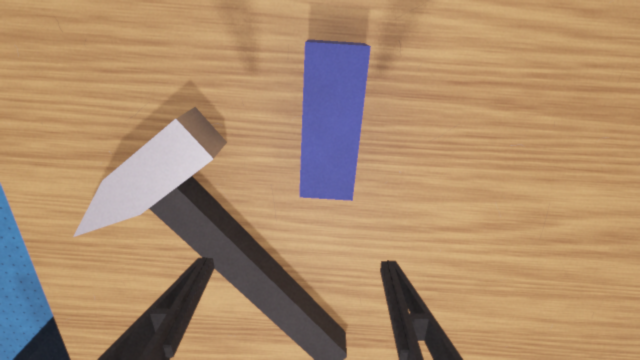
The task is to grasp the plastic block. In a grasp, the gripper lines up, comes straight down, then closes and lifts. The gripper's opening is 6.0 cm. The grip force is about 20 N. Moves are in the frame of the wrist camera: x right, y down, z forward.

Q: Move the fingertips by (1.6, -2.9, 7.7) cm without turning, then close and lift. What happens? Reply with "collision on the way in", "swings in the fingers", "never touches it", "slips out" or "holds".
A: holds

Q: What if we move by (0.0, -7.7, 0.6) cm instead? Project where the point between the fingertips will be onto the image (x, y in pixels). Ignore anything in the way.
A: (298, 58)

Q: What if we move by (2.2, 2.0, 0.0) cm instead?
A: (358, 318)
